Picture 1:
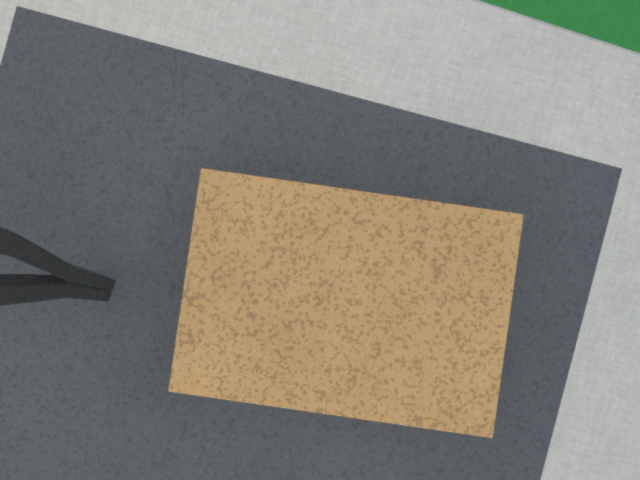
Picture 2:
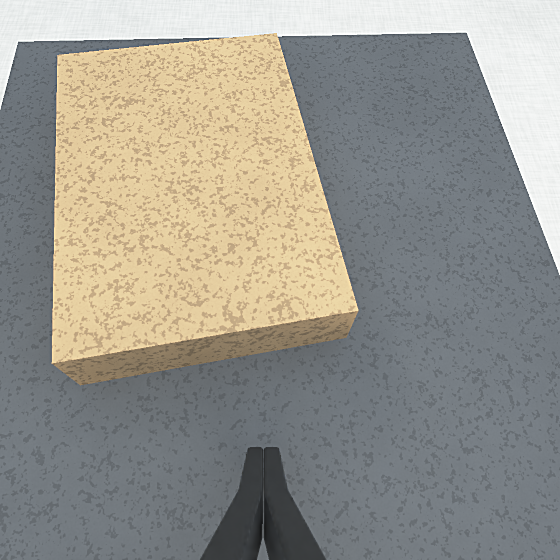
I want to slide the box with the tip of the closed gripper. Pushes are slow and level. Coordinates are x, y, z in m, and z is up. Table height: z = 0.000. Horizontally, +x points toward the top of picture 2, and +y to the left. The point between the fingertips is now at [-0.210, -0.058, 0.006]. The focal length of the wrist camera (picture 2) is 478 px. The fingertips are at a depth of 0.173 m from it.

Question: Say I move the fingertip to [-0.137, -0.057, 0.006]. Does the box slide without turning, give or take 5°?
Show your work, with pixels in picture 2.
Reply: The push goes from [263, 470] to [261, 289].
In picture 2, it goes mostly up.
The center of mass is at [191, 186]. Projected to the push's height, it's at [193, 196].
The push's line passes right of the center of mass.
Pushing up, right of the center of mass, turns it counterclockwise.
Answer: No
